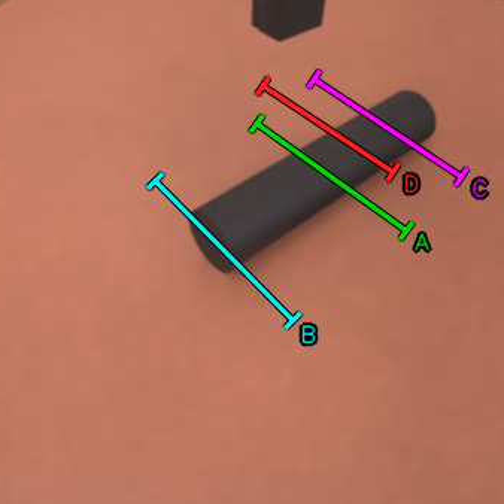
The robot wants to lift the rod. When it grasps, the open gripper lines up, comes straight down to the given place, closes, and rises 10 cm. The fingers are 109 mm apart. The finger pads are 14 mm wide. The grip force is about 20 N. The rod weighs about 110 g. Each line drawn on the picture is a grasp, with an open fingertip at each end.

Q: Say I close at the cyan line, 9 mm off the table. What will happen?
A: It's held firmly, and lifts cleanly.
